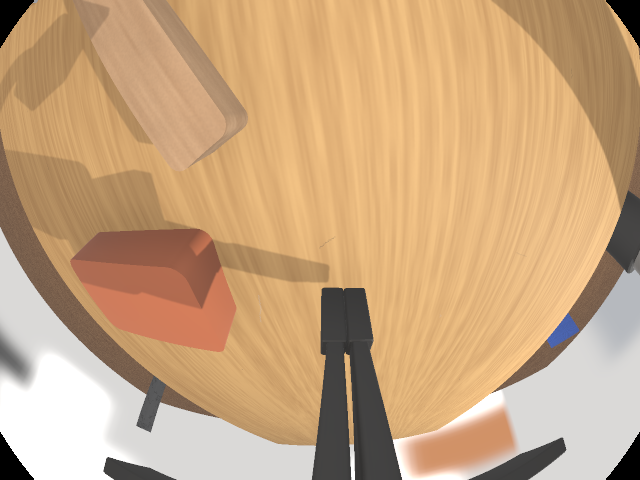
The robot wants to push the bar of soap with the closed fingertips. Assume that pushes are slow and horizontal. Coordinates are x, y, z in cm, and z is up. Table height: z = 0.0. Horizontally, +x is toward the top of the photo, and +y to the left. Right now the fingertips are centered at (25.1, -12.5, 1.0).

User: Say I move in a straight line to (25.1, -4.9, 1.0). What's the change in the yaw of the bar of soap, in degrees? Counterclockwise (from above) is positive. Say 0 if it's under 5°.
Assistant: 0

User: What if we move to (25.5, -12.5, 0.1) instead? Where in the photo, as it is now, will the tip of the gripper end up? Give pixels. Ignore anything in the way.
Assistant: (342, 274)

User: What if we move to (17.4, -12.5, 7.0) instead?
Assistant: (335, 457)

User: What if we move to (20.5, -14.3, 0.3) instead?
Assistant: (366, 337)
